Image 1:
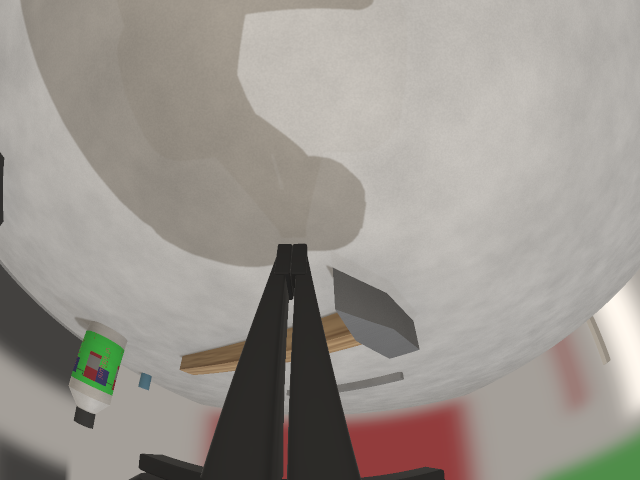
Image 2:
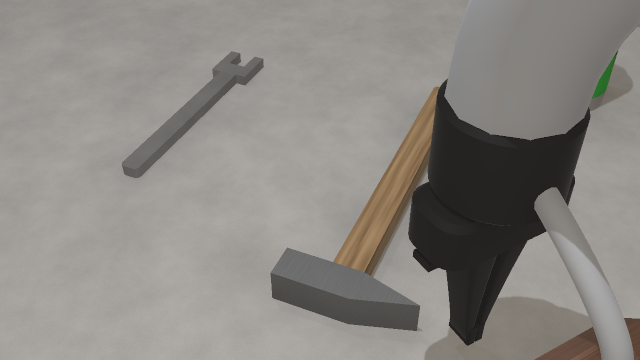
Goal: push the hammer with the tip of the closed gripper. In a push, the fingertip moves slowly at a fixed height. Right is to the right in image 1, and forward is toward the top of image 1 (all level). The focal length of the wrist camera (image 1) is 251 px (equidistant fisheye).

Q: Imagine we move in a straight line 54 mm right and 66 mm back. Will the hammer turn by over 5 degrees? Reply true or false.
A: true

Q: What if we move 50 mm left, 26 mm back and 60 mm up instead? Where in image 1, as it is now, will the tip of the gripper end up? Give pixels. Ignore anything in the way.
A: (183, 397)

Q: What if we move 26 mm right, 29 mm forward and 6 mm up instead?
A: (364, 216)

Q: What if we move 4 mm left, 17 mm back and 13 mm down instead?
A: (290, 260)
